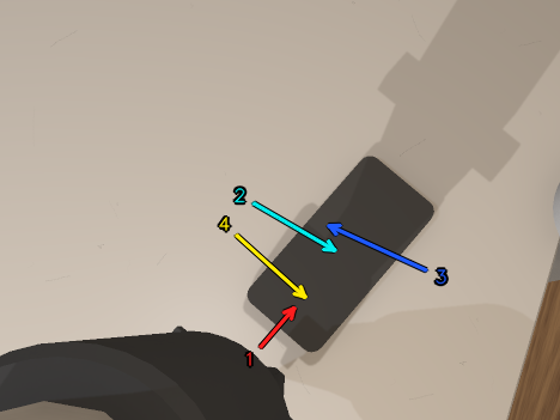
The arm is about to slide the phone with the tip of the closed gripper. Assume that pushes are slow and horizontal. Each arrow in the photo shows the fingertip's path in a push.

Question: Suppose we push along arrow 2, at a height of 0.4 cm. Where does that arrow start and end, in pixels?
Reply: From (254, 203) to (334, 250)

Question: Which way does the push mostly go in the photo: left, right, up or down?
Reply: right

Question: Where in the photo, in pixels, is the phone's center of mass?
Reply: (341, 253)

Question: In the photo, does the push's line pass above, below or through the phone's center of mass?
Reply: Through it

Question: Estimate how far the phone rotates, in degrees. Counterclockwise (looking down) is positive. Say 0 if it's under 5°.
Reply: 0
